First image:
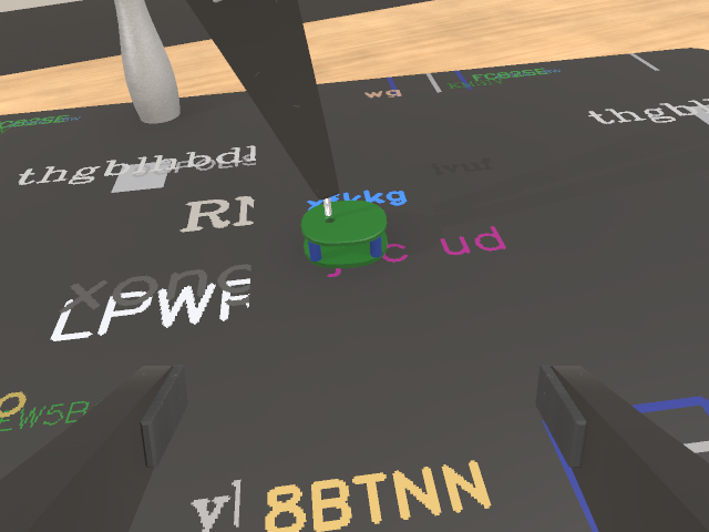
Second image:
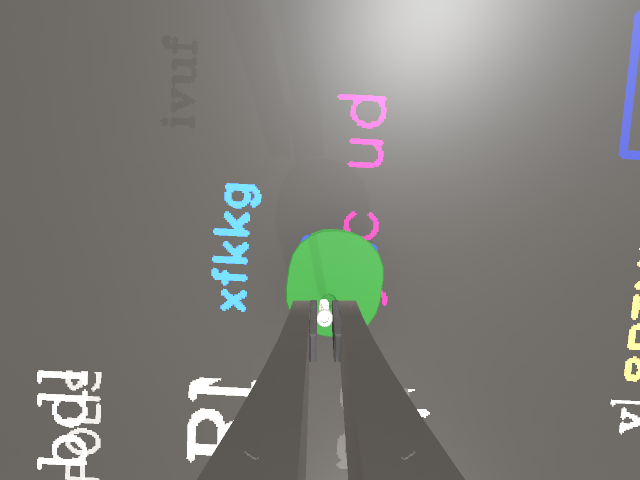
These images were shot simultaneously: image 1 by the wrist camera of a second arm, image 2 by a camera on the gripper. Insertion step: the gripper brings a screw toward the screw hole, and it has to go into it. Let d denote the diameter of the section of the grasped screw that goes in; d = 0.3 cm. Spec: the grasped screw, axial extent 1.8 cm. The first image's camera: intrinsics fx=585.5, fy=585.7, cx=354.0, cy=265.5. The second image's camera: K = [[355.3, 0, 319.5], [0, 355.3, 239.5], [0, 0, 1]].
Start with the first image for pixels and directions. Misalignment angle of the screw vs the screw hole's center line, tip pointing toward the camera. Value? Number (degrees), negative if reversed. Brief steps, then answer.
Tip at (328, 214)
10 mm back along its center line: (326, 194)
If it were straight, that would be at (326, 194)
The difference has a component of 0.0 px away from the camera
At about 1.21 px/mm, that's 0.0 / 1.21 = 0.0 mm
Its back end leans asin(0.0 / 10) = 0° that way
Final answer: 0

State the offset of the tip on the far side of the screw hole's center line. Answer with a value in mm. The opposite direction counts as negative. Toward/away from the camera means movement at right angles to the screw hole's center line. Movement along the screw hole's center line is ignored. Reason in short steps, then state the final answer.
The first image: tip at (328, 214), screw hole at (329, 219)
The second image: tip at (323, 302), screw hole at (328, 301)
Let g be the gap along the axis, d the offset away from the first image's camera, and s the offset to the right in the first image
s ≈ -0.2 mm
In the first image it looks 2.3 mm out along the axis: 0.84 g + 0.54 d = 2.3
In the second image it looks -1.6 mm across the axis (right is positive): -0.98 d + 0.18 s = -1.6
Solving: g = 1.7 mm, d = 1.6 mm
Final answer: 1.6
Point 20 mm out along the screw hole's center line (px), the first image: (325, 178)
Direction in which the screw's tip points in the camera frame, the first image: [0.06, 0.79, 0.61]
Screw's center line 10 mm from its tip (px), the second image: (324, 311)
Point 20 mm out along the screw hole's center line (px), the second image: (330, 318)
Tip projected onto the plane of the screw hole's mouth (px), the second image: (323, 301)
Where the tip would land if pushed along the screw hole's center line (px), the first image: (328, 217)
